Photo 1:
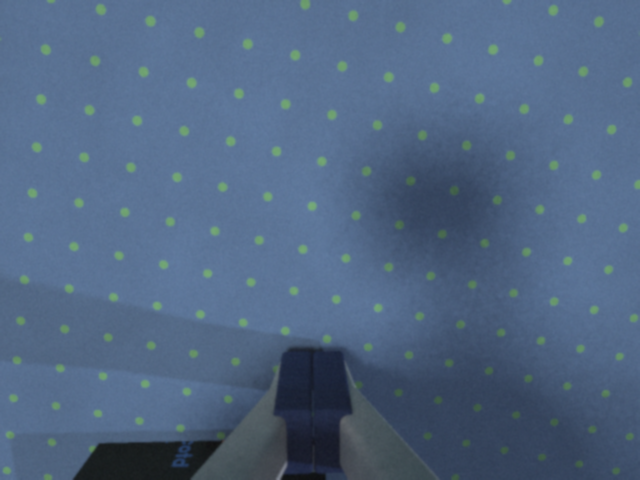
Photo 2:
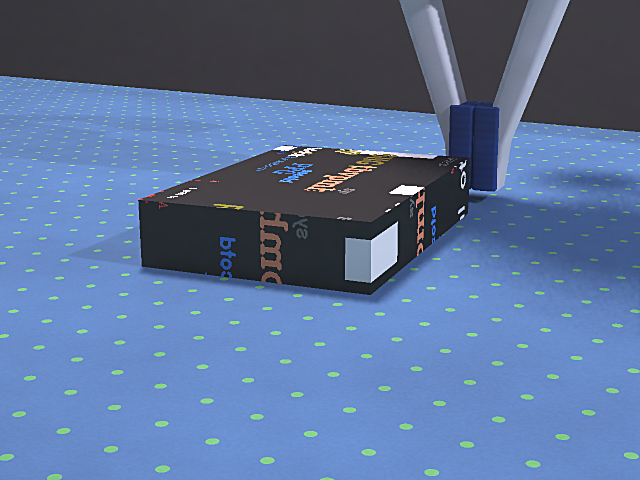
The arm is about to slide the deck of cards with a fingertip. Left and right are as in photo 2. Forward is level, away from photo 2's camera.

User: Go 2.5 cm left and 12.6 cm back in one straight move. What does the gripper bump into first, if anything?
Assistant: The deck of cards
